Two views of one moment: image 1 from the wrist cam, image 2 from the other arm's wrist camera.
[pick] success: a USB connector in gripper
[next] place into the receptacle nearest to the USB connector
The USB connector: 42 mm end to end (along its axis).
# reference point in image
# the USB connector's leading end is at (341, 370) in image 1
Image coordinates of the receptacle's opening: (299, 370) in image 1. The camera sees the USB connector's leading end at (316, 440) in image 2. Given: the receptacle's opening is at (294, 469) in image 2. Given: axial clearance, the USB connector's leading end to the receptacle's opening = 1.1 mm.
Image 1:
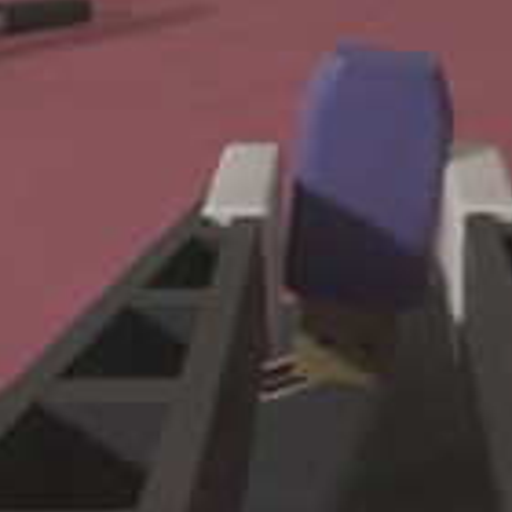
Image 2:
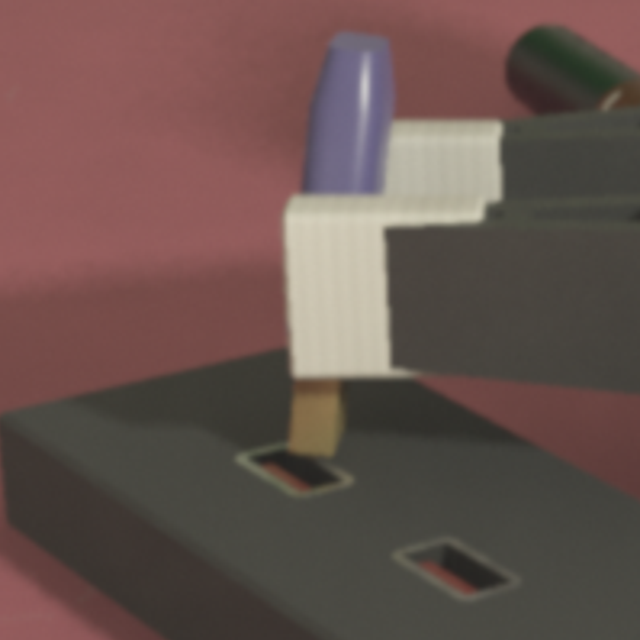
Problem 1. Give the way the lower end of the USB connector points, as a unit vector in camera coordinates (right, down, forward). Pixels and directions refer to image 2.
[-0.15, 0.97, 0.19]
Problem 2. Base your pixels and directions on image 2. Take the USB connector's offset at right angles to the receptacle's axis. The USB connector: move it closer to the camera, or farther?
Closer
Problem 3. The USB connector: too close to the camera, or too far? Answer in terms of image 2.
Too far
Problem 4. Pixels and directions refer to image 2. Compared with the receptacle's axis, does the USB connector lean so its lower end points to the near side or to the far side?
near side
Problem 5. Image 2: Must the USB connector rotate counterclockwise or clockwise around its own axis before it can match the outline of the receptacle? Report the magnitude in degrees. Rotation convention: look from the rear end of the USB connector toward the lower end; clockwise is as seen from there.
34.6° counterclockwise
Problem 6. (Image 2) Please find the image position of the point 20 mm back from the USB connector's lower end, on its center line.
(336, 254)
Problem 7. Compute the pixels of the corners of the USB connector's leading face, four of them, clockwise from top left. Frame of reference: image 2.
(301, 423), (344, 428), (332, 457), (287, 452)
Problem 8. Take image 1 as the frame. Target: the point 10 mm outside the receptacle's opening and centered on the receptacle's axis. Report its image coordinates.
(299, 296)
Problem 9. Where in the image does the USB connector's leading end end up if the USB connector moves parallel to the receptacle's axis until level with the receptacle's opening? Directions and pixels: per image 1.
(341, 378)
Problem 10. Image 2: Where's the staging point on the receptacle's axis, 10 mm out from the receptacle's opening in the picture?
(287, 378)
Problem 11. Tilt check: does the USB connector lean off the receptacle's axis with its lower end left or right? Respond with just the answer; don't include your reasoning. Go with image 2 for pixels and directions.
left
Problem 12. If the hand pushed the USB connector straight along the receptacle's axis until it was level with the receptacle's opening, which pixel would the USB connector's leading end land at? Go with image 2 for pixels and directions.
(317, 450)
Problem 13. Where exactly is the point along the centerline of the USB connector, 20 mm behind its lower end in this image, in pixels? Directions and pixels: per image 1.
(361, 229)
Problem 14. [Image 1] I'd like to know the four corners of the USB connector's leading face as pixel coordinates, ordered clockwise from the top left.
(294, 353), (389, 363), (390, 388), (292, 377)
